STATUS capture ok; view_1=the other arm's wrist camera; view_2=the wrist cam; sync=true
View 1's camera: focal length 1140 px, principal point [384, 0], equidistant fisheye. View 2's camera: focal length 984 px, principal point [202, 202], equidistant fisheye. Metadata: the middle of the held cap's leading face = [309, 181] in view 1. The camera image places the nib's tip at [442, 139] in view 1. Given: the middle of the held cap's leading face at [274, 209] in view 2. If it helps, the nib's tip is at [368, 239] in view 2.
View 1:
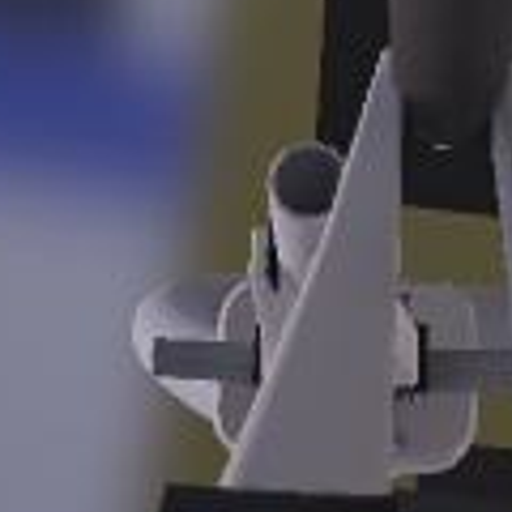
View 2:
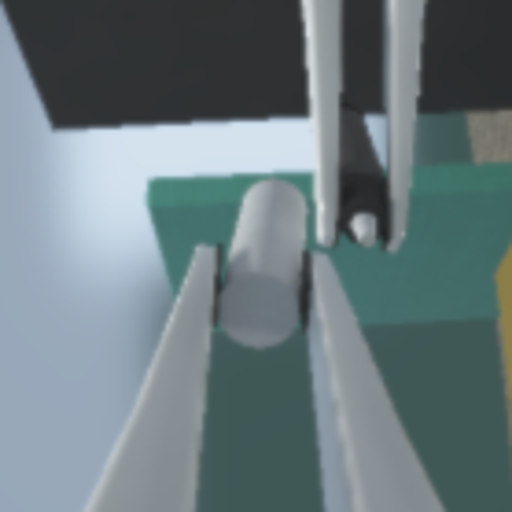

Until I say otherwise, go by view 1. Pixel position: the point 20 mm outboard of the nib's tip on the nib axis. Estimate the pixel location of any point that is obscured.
[438, 180]
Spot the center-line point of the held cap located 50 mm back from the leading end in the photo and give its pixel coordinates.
[312, 259]
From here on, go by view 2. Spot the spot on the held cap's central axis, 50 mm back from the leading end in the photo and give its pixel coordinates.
[258, 306]
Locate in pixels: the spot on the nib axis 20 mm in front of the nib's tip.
[377, 274]
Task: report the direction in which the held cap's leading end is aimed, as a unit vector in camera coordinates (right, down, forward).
[0.12, -0.33, 0.94]
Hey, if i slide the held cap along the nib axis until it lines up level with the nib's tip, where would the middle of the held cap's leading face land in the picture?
[274, 204]
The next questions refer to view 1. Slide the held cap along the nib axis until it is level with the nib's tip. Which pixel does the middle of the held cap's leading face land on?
[308, 174]
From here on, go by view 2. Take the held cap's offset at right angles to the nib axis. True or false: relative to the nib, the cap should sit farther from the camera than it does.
True
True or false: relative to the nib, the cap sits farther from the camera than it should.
False
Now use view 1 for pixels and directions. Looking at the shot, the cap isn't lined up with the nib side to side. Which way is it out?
Left
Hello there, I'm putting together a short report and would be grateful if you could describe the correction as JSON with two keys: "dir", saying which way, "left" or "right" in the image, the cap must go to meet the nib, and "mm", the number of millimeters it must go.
{"dir": "right", "mm": 22.2}
